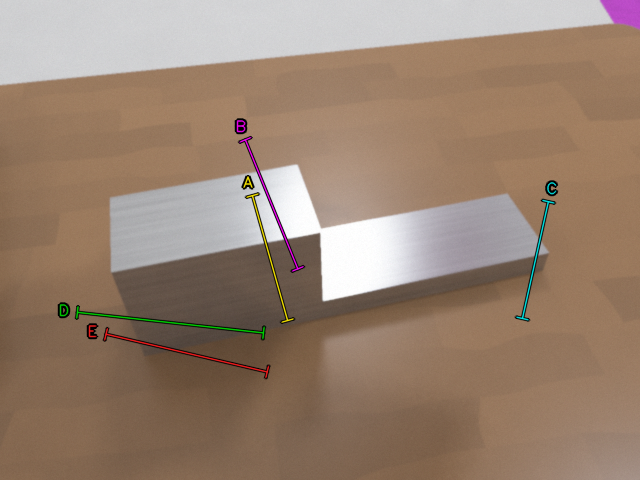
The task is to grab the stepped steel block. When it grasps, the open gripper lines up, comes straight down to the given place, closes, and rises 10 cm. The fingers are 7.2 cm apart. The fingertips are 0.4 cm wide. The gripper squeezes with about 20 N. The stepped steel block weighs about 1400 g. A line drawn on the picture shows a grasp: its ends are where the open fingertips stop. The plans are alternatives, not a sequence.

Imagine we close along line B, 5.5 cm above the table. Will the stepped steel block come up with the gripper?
No.

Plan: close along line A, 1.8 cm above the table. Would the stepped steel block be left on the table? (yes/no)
no
